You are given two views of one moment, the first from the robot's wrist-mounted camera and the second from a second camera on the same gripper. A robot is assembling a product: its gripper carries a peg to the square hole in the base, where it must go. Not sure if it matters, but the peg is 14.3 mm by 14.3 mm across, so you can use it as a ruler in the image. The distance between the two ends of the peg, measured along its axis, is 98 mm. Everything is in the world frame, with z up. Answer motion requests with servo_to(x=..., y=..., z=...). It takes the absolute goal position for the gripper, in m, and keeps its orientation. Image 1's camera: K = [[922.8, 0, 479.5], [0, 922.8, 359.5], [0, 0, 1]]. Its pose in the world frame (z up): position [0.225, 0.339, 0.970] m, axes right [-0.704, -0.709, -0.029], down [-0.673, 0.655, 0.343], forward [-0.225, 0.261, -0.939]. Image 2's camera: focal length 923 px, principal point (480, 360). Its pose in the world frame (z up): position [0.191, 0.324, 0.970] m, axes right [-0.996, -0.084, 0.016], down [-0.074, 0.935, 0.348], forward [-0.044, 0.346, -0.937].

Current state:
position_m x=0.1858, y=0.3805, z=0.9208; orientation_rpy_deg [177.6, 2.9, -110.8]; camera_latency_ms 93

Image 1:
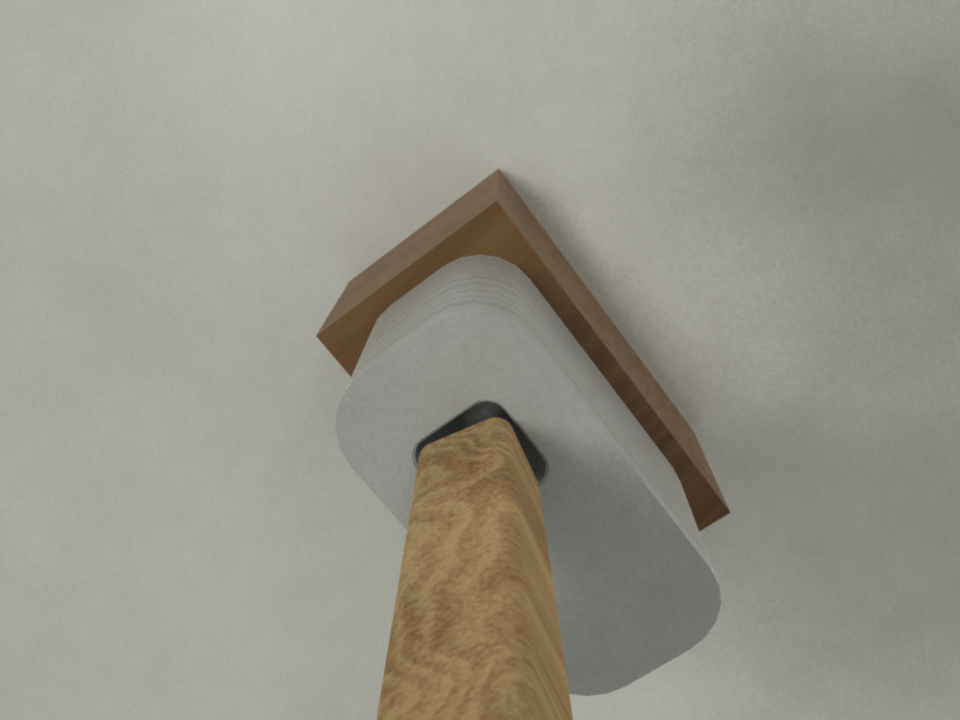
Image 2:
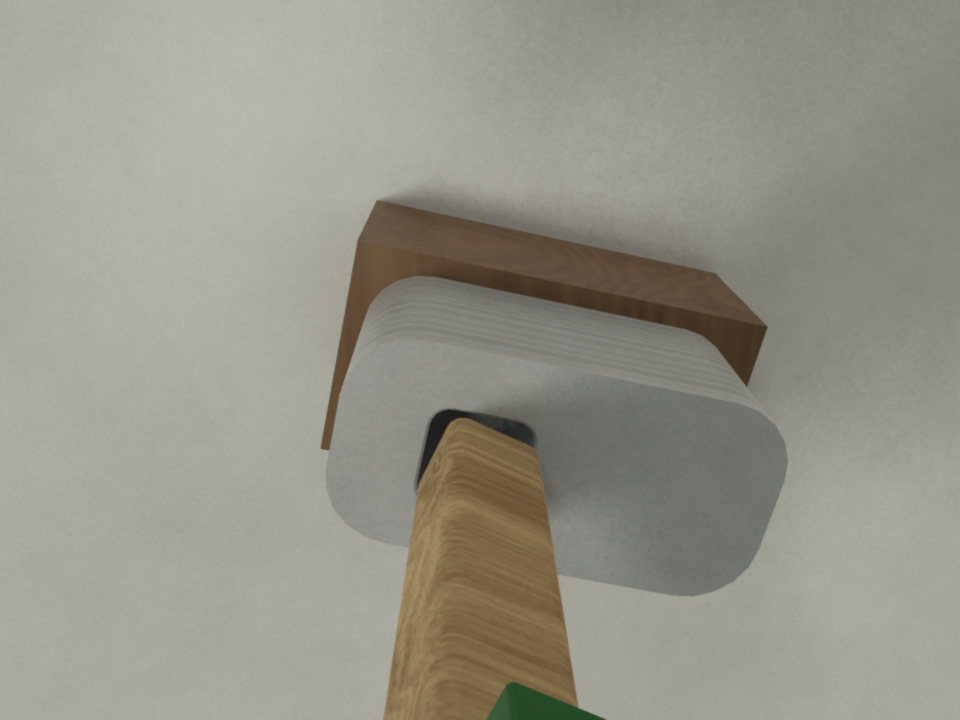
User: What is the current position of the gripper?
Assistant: x=0.1858, y=0.3805, z=0.9208

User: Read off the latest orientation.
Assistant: [177.6, 2.9, -110.8]

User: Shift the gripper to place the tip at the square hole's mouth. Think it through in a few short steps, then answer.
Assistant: Now at x=0.1858, y=0.3805, z=0.9208
Move by x=0.0005, y=-0.0007, z=-0.0017
x: 0.1858 + 0.0005 = 0.1863
y: 0.3805 - 0.0007 = 0.3798
z: 0.9208 - 0.0017 = 0.9191
Answer: servo_to(x=0.1863, y=0.3798, z=0.9191)

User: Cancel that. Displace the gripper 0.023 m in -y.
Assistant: servo_to(x=0.1858, y=0.3575, z=0.9208)
